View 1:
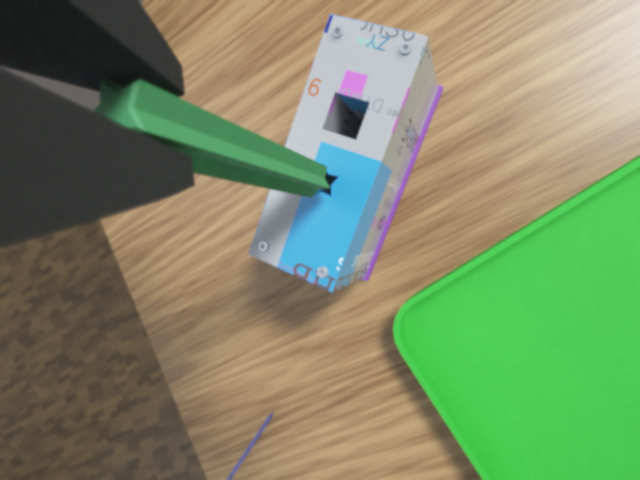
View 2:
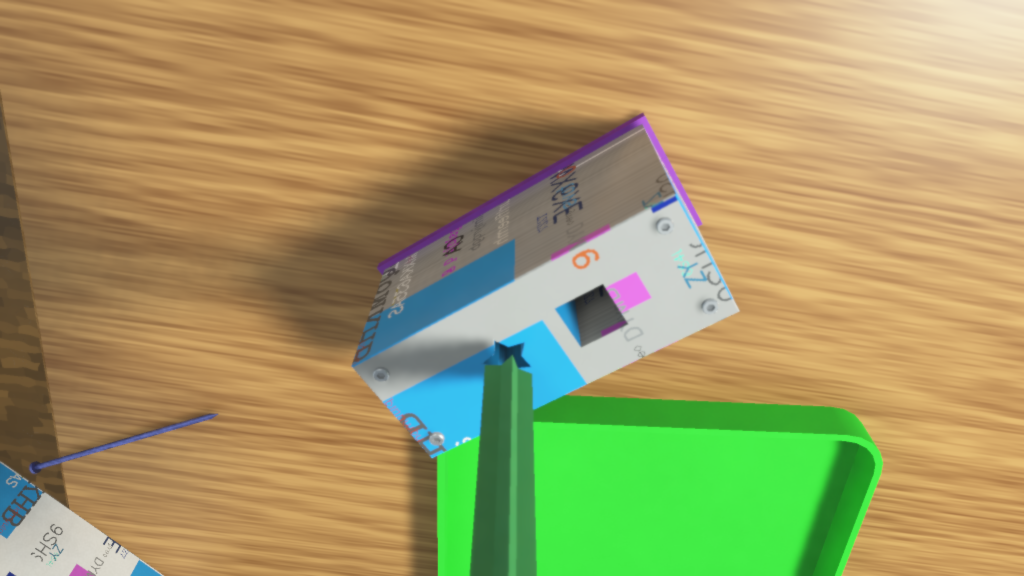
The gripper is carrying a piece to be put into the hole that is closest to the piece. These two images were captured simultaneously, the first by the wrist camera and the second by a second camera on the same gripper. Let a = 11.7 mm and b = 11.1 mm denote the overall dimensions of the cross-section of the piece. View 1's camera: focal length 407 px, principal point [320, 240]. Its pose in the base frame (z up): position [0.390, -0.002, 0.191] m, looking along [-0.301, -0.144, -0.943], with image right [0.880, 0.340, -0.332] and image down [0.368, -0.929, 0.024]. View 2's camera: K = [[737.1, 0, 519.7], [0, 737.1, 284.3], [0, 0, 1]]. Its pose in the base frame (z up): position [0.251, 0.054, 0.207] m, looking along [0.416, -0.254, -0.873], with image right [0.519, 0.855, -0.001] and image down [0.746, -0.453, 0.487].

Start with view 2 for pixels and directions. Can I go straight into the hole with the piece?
Not yet. Roll the piece 28° clockwise, as seen from its tail end. Then guide it straight in.
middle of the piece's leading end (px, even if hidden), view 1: [315, 180]
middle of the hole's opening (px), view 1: [321, 182]
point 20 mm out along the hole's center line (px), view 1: [300, 174]
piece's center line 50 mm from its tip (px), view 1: [238, 154]
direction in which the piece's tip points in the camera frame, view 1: [0.33, -0.02, 0.94]
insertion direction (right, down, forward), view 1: [0.33, -0.02, 0.94]
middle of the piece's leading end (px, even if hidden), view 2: [507, 374]
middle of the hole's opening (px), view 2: [507, 358]
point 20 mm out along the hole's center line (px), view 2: [506, 409]
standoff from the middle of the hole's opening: 6 mm
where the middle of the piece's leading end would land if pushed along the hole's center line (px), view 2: [507, 358]
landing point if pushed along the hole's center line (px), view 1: [321, 182]
